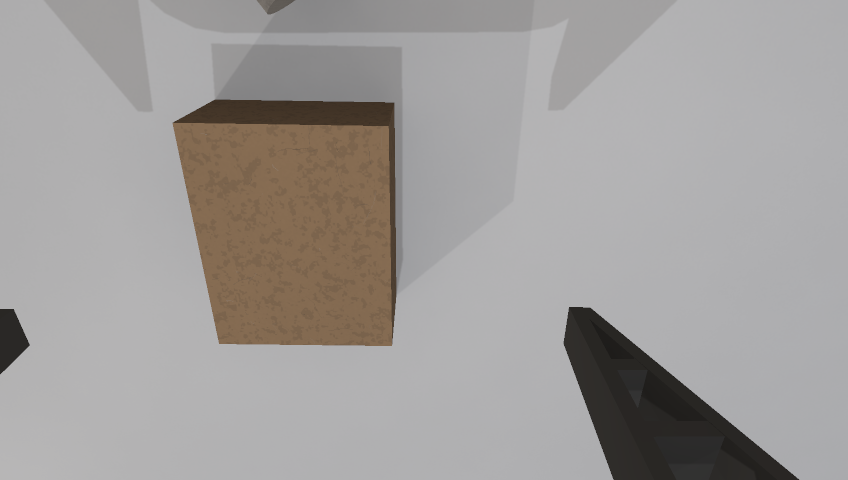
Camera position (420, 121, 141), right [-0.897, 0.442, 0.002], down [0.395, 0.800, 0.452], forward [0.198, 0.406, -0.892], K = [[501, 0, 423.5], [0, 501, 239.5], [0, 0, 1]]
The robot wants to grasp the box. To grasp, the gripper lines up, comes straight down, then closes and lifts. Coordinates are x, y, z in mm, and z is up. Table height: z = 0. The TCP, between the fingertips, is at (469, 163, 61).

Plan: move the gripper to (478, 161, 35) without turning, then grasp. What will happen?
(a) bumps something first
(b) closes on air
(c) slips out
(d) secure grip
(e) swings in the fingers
b
